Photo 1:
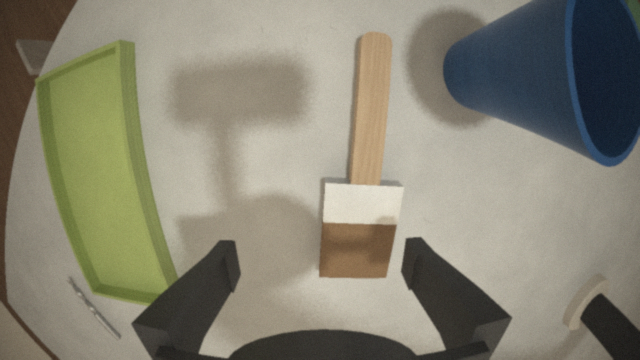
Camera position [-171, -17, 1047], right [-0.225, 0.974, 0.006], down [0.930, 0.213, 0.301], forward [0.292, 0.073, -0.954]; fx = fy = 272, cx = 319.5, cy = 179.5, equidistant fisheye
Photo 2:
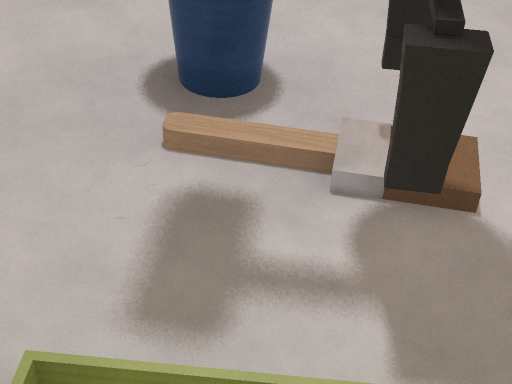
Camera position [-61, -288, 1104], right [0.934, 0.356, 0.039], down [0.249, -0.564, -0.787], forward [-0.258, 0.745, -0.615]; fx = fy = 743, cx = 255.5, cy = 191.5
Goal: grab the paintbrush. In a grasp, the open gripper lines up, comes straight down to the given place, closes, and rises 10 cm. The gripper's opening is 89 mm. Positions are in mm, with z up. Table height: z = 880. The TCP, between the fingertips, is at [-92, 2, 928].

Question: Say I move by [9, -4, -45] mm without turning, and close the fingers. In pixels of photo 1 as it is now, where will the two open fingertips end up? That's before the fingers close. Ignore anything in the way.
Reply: [248, 230] and [375, 229]

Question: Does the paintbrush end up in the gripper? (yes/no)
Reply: no
